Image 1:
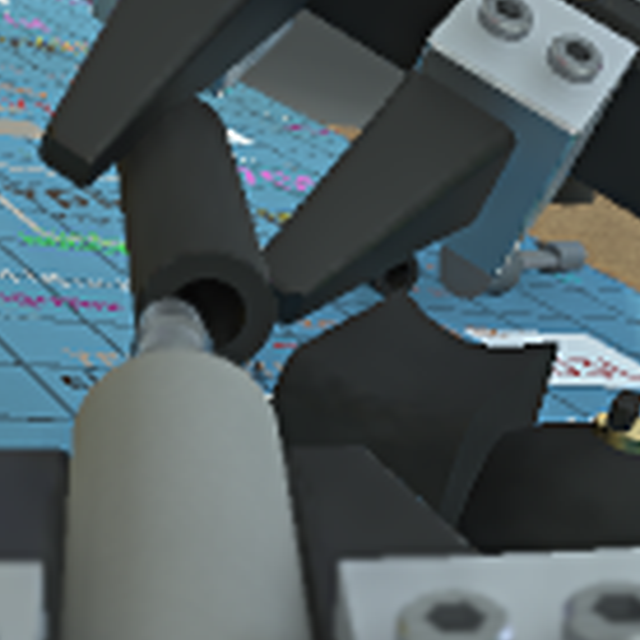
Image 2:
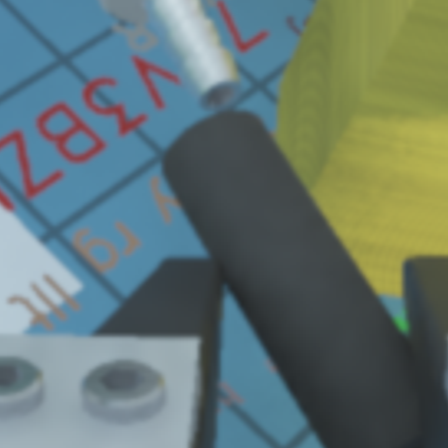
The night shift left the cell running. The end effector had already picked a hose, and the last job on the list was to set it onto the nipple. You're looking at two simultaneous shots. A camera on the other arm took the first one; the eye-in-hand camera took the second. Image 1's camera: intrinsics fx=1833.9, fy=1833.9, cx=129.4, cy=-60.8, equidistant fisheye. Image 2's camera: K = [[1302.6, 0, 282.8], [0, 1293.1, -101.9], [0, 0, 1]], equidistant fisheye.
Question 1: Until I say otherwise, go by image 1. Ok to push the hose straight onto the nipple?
Not yet. Tilt the hose's tail end 3 degrees right, pivoting on its leading end. Shift the hose 2.9 mm left and 1.8 mm to the near side. Then slide it straight on.
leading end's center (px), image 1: (205, 315)
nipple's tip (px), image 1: (169, 327)
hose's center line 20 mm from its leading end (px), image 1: (186, 219)
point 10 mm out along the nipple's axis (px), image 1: (167, 276)
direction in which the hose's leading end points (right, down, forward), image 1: [0.05, 0.24, -0.97]
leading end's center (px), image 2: (212, 147)
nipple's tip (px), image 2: (220, 96)
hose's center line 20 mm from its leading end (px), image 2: (306, 300)
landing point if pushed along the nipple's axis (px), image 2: (190, 106)
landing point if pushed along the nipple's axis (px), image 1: (208, 346)
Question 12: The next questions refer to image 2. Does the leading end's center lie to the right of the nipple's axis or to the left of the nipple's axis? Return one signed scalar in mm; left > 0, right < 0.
3.3
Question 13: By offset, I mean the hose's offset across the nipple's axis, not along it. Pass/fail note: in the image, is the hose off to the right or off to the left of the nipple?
Off to the left
